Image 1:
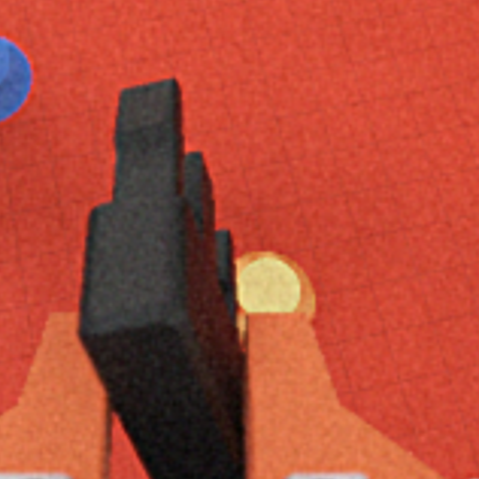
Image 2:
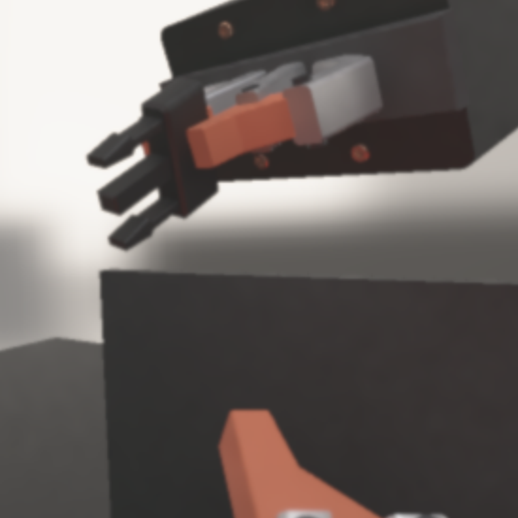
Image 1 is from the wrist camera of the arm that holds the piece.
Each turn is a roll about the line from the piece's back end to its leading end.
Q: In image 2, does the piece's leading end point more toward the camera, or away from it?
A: toward
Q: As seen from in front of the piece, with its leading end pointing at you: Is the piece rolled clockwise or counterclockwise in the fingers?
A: clockwise
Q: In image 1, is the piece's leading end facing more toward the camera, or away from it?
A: away
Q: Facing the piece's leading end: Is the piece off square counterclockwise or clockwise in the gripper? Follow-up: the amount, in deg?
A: clockwise, 16 degrees
